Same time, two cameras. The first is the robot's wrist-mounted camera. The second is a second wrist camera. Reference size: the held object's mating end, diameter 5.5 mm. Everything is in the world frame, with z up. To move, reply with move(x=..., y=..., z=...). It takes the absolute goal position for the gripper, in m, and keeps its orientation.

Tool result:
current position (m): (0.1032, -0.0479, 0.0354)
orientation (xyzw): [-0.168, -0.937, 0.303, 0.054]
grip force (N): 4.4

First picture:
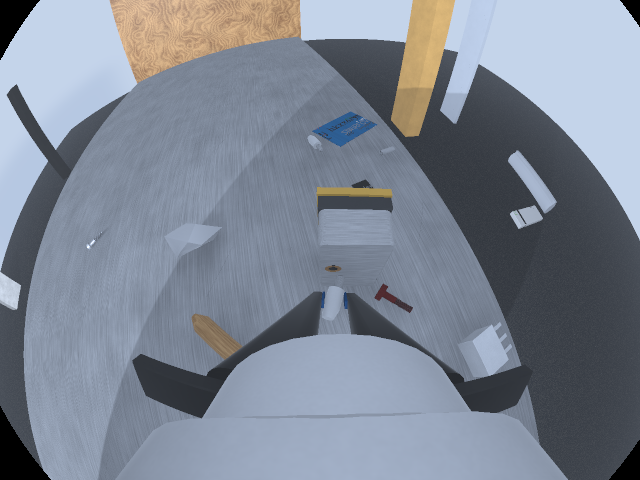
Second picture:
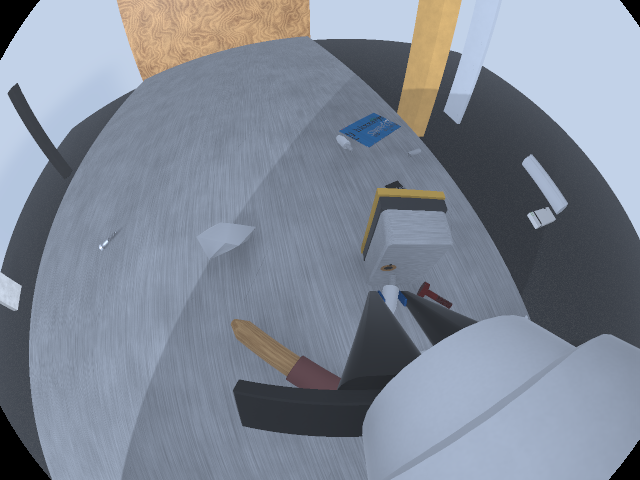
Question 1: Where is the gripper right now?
(0.1032, -0.0479, 0.0354)
